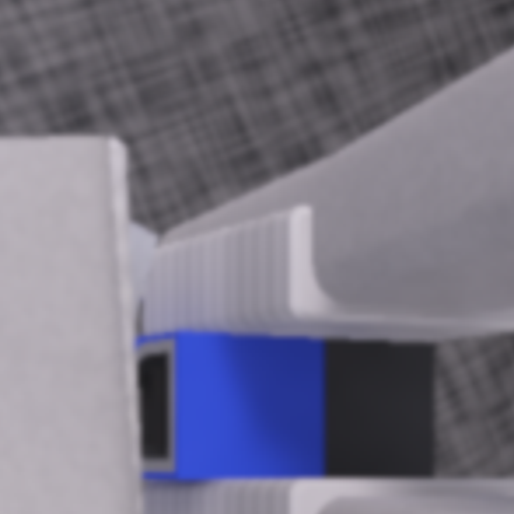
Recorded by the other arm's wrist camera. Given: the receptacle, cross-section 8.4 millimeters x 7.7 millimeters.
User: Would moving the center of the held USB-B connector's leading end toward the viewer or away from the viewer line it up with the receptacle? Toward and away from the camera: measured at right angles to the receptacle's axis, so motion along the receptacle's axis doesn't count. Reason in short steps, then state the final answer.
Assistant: Tip at (114, 275), receptacle at (148, 407)
Gap along the axis ≈ 10.5 mm
Pushed straight in, it lands at (249, 283)
Its miss has a component of 96.0 px toward the viewer
Scale that way ≈ 5.99 px/mm
Offset = 96.0 / 5.99 = 16.0 mm
So: away
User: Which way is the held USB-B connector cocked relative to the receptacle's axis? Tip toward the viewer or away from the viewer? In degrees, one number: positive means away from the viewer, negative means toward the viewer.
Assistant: +14
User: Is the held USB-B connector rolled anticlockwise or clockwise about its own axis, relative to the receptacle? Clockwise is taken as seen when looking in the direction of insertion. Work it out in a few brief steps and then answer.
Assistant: Across its tip, its midline runs from (99, 329) to (129, 219)
Matched to the receptacle, that would run from (114, 333) to (114, 216)
So it's rolled about 24° clockwise
So: clockwise
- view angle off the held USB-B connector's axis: 52°
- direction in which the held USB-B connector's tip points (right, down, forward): [0.72, 0.00, 0.69]
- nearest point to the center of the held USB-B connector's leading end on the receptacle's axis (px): (24, 404)
